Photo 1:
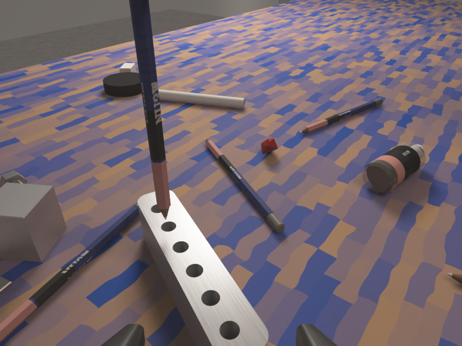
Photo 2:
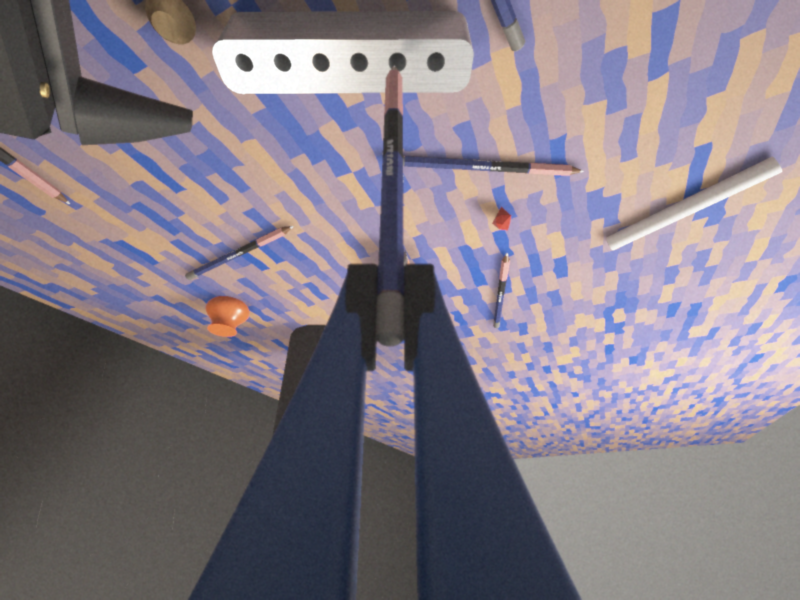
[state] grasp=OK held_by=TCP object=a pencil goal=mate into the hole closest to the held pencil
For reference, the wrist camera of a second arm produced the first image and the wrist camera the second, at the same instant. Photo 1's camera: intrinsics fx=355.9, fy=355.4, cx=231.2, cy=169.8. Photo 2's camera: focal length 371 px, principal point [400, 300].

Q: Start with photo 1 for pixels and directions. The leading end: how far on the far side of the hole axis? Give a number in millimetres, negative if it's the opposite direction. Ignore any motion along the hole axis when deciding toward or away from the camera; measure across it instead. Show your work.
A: Photo 1: leading end at [165, 219], hole at [168, 226]
Photo 2: leading end at [394, 66], hole at [397, 62]
Let g be the gap along the axis, d the offset away from photo 1's camera, and s the offset to the right in photo 1
s ≈ -1.2 mm
In photo 1 it looks 4.2 mm out along the axis: 0.75 g + 0.67 d = 4.2
In photo 2 it looks -1.5 mm across the axis (right is positive): 0.97 d - 0.26 s = -1.5
Solving: g = 7.3 mm, d = -1.9 mm
So: -1.9

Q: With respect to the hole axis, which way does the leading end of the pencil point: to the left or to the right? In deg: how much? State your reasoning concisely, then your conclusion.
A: Leading end at [165, 219]
50 mm back along its center line: [155, 140]
If it were straight, that would be at [155, 140]
The difference has a component of 0.0 px to the left
At about 2.13 px/mm, that's 0.0 / 2.13 = 0.0 mm
Its back end leans asin(0.0 / 50) = 0° that way
So: 0 deg

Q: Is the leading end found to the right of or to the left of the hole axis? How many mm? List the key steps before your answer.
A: Leading end at [165, 219], hole at [168, 226]
Gap along the axis ≈ 7.2 mm
Pushed straight in, it lands at [166, 228]
Its miss has a component of 2.1 px to the left
Scale that way ≈ 1.79 px/mm
Offset = 2.1 / 1.79 = 1.2 mm
So: 1.2 mm left

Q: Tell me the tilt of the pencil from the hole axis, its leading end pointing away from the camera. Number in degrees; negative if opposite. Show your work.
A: If it were straight, the pencil would be seen about 49° from end-on
It's seen about 49° from end-on
Its back end leans 49 - 49 = 0°
So: 0
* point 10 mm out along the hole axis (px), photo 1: [167, 213]
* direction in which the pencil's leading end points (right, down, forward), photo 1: [-0.01, 0.83, 0.55]
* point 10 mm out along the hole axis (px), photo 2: [397, 73]
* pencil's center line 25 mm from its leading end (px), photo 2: [393, 96]
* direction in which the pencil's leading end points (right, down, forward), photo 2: [0.00, -0.84, 0.53]
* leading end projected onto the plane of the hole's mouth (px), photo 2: [394, 58]
